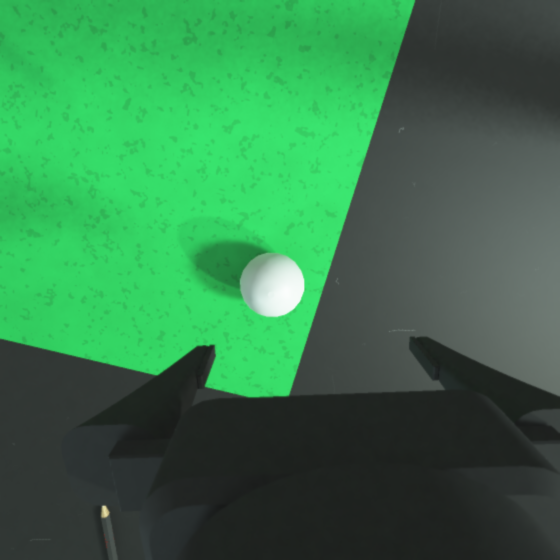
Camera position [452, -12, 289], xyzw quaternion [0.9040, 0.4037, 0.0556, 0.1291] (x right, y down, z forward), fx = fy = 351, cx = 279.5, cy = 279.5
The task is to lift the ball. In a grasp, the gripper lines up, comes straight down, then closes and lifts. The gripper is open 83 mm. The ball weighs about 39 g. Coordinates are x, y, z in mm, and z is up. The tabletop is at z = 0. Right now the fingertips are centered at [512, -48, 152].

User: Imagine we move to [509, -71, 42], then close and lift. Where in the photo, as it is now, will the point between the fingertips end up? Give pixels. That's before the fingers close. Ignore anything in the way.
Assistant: [273, 292]

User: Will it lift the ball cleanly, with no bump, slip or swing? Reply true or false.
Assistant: false

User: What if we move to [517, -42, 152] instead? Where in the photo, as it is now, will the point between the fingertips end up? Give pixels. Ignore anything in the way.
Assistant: [330, 343]

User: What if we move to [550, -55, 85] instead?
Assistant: [332, 343]

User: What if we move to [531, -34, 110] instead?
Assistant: [347, 317]

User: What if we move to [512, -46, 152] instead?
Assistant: [316, 342]
